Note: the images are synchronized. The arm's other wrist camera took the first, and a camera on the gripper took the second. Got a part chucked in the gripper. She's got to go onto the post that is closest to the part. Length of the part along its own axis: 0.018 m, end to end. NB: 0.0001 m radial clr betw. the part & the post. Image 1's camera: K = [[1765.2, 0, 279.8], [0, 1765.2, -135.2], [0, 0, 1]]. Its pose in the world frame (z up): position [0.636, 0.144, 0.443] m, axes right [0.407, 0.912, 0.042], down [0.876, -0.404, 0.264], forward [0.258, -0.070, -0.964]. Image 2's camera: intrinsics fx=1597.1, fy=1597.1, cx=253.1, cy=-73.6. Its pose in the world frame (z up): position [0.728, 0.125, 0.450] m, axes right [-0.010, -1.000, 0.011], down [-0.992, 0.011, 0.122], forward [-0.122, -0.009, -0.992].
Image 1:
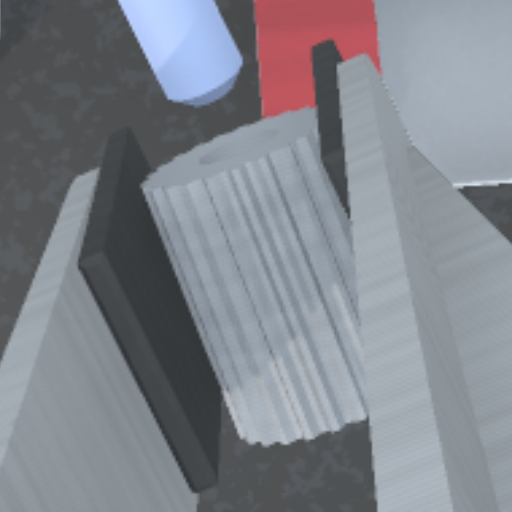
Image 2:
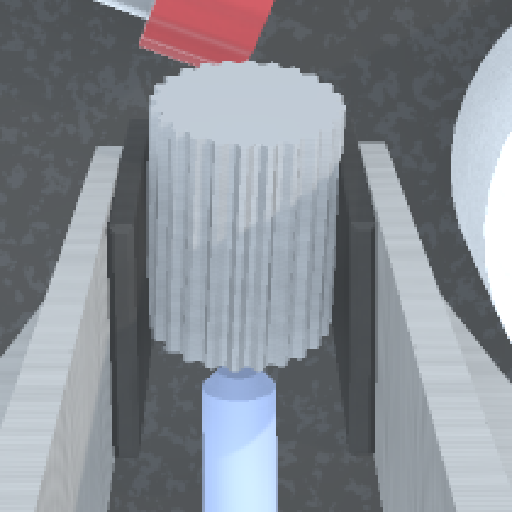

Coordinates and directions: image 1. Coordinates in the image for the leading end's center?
(238, 146)
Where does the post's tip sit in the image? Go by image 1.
(211, 93)
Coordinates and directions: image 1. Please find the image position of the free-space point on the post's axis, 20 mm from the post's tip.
(329, 330)
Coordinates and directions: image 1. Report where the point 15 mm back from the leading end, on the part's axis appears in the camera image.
(317, 348)
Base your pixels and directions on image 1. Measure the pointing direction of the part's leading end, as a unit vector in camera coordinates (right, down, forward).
[-0.36, -0.93, -0.04]
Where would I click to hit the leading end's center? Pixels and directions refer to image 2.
(237, 315)
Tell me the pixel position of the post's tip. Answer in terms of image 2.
(238, 370)
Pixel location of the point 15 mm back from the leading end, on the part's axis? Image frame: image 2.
(245, 142)
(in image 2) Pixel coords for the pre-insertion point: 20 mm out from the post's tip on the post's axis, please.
(235, 117)
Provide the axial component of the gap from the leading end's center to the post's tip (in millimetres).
4.4 mm
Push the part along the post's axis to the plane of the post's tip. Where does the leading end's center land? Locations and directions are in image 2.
(238, 370)
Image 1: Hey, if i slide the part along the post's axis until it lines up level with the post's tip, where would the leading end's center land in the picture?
(212, 92)
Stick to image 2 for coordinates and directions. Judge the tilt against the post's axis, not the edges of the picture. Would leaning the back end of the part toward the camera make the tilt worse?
Yes
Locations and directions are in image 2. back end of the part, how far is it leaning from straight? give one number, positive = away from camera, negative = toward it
-13°
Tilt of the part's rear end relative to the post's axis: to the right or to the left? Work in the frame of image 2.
right
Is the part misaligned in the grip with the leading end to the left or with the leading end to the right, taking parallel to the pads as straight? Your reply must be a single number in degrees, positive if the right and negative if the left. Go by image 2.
-3
